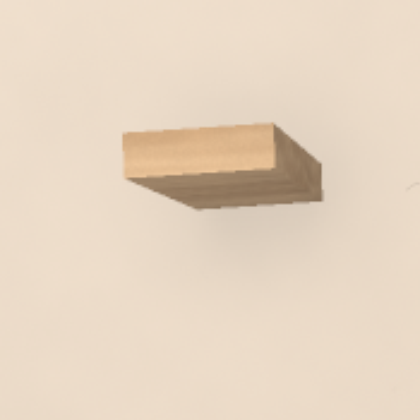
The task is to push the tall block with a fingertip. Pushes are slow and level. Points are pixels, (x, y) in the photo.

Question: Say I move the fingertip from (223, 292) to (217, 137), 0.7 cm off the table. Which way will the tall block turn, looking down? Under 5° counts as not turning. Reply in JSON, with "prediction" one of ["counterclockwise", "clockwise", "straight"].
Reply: {"prediction": "clockwise"}
